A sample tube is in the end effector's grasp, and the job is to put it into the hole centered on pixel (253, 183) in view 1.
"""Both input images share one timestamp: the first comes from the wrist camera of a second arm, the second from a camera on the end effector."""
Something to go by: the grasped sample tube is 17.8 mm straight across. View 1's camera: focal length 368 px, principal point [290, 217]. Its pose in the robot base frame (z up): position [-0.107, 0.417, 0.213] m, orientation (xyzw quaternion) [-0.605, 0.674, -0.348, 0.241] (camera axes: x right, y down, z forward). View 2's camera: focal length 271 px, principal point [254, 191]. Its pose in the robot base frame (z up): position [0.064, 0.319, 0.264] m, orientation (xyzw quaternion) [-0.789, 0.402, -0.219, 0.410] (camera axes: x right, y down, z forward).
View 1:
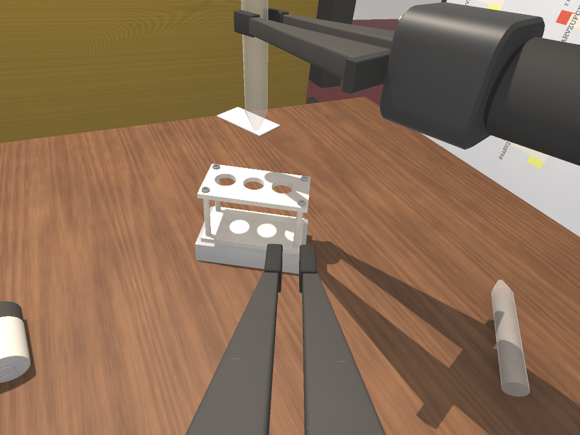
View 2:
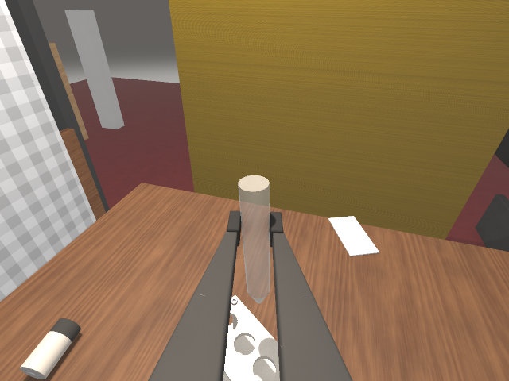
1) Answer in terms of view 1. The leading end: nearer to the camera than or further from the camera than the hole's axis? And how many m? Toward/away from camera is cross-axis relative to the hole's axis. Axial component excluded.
Further, 0.0166 m
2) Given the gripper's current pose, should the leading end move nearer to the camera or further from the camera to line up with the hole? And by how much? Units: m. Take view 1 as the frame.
Nearer, 0.0166 m
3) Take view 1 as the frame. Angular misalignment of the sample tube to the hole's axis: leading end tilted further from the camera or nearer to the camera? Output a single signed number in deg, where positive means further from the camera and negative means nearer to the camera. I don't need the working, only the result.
1.2
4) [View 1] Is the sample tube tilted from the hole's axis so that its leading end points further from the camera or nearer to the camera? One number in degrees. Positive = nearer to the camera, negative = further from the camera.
-1.2
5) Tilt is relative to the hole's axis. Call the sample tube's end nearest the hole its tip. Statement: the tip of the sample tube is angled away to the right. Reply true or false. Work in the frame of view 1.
true
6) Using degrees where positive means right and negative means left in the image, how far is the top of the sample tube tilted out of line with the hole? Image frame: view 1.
-2.9°
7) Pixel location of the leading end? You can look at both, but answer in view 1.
[256, 129]
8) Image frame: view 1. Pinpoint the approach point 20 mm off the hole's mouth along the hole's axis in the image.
[254, 163]
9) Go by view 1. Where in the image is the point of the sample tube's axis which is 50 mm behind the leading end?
[255, 68]
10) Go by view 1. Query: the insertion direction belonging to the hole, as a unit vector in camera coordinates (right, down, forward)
[-0.10, 0.76, 0.64]
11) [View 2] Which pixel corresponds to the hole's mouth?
[244, 343]
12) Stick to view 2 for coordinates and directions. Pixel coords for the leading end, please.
[259, 301]
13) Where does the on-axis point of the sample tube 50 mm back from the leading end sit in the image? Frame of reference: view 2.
[257, 257]
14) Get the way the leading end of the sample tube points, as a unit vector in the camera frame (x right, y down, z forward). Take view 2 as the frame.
[0.04, 0.83, 0.55]
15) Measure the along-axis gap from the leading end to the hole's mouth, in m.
0.0427 m
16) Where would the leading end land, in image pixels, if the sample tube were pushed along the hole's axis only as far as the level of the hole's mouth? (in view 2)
[257, 329]
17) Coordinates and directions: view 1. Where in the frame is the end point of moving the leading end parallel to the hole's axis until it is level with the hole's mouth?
[254, 172]
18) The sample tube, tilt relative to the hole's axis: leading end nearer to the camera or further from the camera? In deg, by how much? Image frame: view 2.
Nearer, 1.0 degrees
